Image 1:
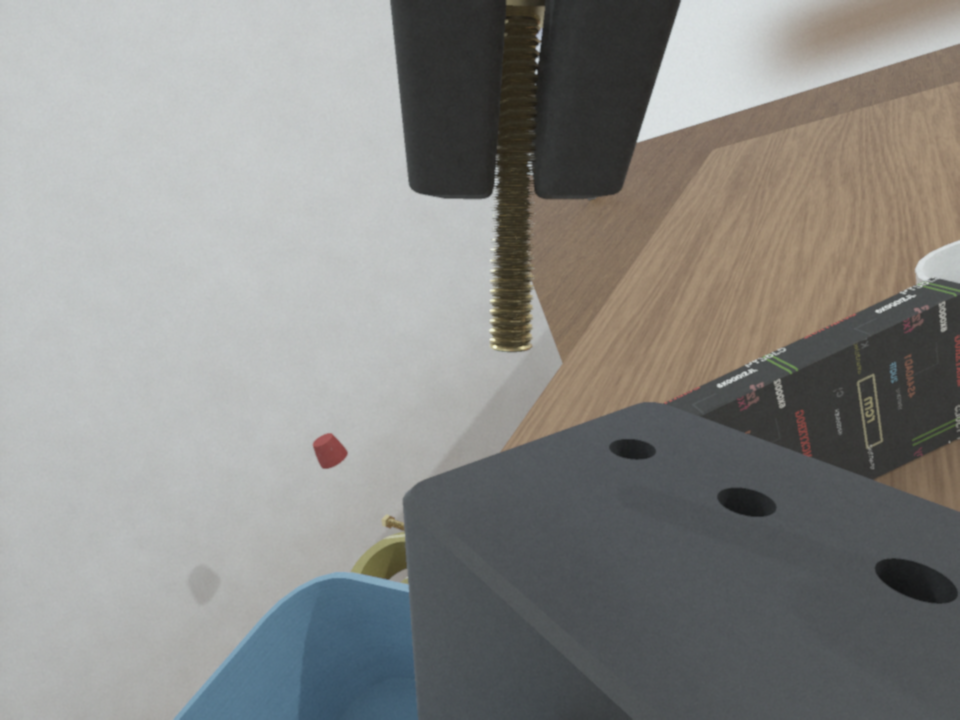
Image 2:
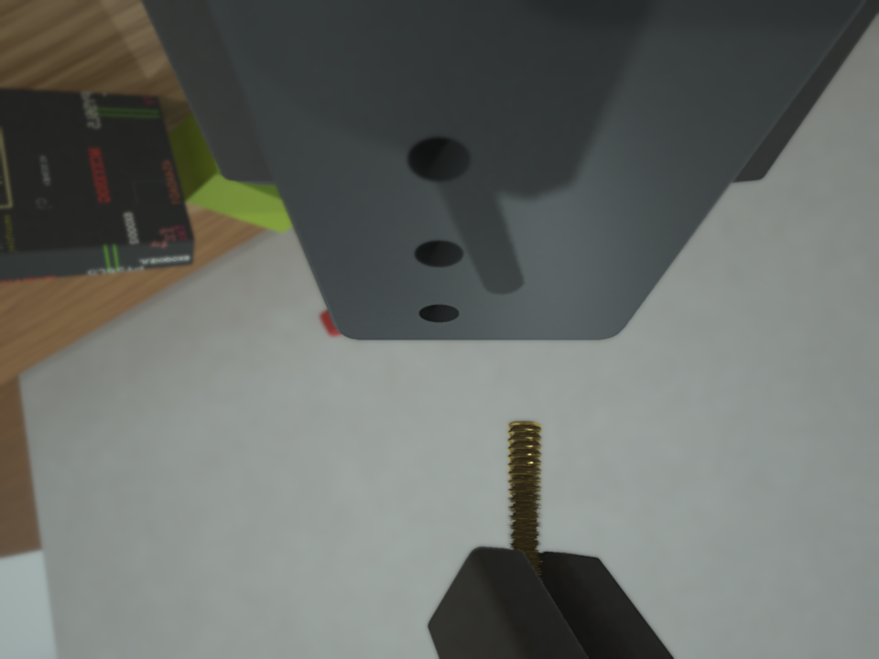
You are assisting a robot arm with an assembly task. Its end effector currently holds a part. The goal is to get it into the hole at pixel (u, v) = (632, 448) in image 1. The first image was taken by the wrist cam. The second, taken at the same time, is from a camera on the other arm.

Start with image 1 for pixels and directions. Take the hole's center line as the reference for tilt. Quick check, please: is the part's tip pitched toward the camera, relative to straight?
Yes
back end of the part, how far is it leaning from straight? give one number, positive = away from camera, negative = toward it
+4°
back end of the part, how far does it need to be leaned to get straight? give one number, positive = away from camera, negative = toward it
-4°
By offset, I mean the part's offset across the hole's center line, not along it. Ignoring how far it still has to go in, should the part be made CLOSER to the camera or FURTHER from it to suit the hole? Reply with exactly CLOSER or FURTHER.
FURTHER
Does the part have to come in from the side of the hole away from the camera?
No
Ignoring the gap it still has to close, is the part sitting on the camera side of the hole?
Yes
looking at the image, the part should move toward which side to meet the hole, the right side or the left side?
the right side
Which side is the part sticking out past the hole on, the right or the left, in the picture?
left
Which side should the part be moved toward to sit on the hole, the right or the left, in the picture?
right
